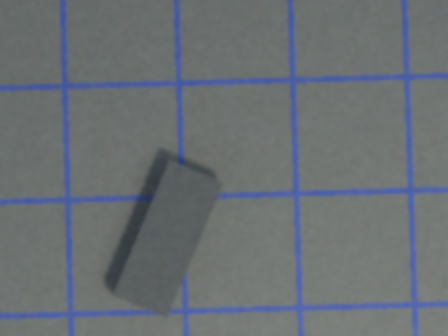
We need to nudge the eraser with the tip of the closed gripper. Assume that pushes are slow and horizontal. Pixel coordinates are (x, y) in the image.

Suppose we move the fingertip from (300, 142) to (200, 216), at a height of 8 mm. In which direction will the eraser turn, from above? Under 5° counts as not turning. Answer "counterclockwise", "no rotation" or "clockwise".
counterclockwise
